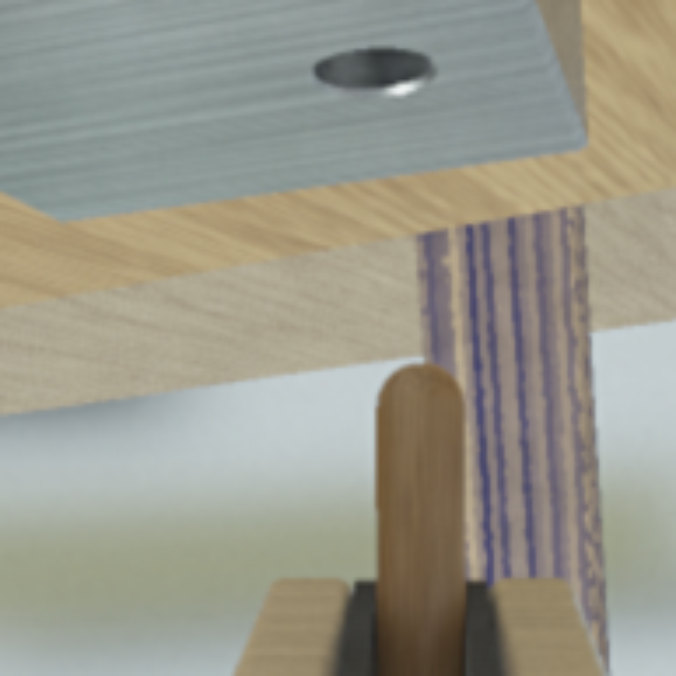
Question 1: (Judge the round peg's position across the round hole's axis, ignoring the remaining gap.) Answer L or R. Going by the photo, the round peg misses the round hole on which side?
R
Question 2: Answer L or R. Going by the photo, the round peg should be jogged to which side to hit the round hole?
L
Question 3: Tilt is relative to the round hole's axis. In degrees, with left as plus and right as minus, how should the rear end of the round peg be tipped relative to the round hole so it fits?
-3.8°
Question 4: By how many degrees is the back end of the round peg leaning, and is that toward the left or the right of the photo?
3.8°, toward the left.
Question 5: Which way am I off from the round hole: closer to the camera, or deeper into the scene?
Deeper into the scene.
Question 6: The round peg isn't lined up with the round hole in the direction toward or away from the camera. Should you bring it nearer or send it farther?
Nearer
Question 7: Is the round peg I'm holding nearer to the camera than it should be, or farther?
It's farther than it should be.
